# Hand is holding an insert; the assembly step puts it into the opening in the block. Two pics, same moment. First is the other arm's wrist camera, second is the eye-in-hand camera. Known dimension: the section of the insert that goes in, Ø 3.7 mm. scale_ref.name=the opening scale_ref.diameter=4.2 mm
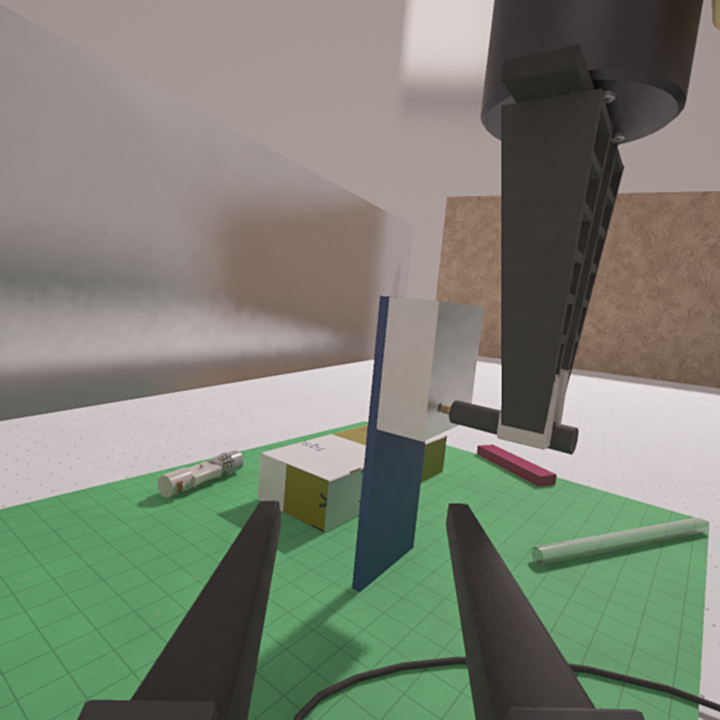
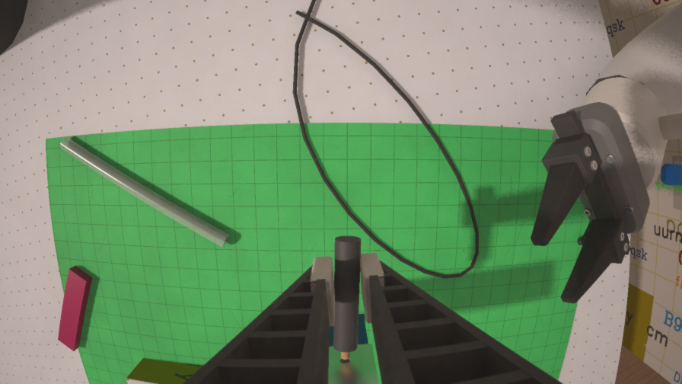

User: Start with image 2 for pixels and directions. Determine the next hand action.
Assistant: Tilt the insert's back end 5 degrees left, pivoting on its tip. Then slide it straight in.

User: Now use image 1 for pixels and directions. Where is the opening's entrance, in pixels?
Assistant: (439, 407)

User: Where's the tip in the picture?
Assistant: (442, 408)

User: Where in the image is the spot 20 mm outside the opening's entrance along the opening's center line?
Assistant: (485, 417)

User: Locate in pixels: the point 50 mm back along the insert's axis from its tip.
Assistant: (568, 439)

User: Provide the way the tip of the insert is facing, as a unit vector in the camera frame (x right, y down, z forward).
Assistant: [-0.77, -0.15, 0.62]

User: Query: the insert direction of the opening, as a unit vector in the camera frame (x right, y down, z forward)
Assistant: [-0.82, -0.15, 0.55]

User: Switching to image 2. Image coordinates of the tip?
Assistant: (345, 357)

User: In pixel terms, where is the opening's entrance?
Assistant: (345, 360)

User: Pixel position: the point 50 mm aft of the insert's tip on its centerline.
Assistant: (347, 244)

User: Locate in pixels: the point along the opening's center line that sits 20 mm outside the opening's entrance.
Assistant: (341, 319)

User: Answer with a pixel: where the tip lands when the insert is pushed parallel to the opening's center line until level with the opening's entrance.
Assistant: (345, 360)

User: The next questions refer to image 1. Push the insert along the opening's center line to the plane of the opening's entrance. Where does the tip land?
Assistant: (439, 408)
